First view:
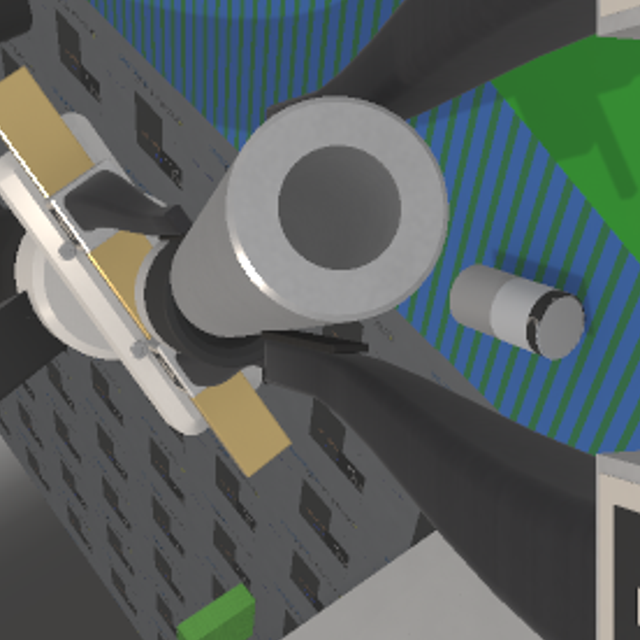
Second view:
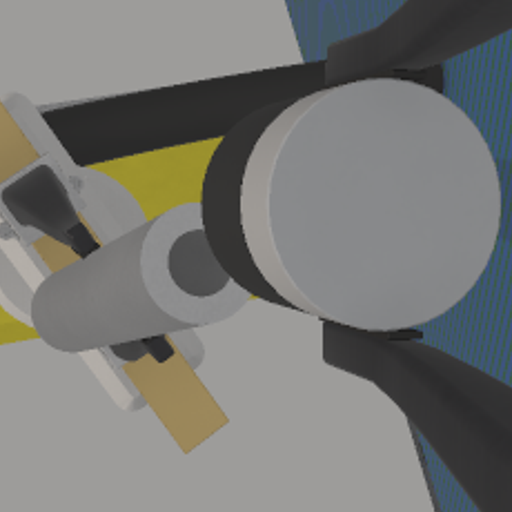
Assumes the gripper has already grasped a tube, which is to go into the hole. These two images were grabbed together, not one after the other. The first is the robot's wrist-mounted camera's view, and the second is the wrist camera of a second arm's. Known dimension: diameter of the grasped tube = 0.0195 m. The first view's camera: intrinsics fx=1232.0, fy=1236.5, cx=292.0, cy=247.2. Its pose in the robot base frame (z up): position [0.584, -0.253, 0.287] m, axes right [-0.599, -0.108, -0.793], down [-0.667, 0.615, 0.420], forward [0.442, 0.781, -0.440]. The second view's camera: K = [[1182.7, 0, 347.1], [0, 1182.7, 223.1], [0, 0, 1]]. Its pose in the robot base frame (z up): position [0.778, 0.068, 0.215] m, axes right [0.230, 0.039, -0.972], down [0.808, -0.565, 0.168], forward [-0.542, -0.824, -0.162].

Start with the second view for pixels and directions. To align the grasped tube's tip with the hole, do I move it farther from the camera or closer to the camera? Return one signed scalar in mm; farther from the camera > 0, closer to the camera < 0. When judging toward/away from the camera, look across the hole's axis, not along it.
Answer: 4.1

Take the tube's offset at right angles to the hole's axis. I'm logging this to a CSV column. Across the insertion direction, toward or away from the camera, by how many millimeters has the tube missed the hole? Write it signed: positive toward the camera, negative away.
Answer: 4.1

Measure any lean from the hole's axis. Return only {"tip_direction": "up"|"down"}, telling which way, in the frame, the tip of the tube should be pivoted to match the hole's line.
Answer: {"tip_direction": "down"}

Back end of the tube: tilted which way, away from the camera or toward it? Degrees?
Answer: Toward the camera, 4°

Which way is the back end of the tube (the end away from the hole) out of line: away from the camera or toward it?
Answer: Toward it

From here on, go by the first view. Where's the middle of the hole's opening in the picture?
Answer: (232, 297)

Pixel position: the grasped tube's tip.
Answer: (230, 277)

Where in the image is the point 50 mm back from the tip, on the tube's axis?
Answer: (268, 252)

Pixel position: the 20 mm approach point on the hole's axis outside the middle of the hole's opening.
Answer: (261, 301)

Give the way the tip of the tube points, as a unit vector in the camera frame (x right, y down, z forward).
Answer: [-0.15, 0.08, 0.99]

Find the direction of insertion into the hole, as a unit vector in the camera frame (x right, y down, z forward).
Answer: [-0.30, 0.00, 0.95]

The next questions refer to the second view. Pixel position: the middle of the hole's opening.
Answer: (301, 203)

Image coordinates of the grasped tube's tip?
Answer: (200, 263)

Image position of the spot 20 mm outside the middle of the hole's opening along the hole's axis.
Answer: (260, 202)

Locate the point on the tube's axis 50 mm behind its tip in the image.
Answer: (123, 291)

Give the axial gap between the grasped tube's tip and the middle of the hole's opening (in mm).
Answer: 35.7 mm

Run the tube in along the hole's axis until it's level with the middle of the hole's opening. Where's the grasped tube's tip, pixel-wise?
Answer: (263, 277)

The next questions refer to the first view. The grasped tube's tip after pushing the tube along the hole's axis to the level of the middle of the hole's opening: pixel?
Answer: (182, 272)

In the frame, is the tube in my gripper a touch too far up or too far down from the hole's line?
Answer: up

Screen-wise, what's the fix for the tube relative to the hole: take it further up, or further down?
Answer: Take it further down on the screen.
